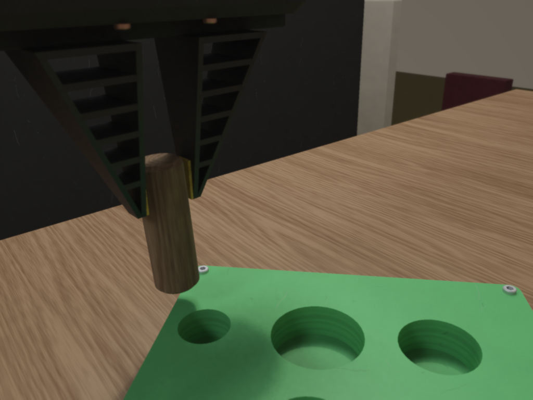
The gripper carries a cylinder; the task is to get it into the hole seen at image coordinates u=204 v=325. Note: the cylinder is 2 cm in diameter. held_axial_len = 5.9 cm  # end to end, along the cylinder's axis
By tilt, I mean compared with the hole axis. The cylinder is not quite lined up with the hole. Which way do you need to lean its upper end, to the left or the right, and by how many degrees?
To the right, 2.1°
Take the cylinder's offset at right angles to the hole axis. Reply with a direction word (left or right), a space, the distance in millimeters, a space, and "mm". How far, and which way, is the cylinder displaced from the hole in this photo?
left 9.4 mm
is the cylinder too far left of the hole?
yes
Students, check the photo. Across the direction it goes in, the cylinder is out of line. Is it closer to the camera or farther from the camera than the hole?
Farther
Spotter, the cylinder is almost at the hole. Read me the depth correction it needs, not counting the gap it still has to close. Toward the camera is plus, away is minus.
+18.7 mm
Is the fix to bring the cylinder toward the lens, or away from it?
Toward the lens, 18.7 mm.
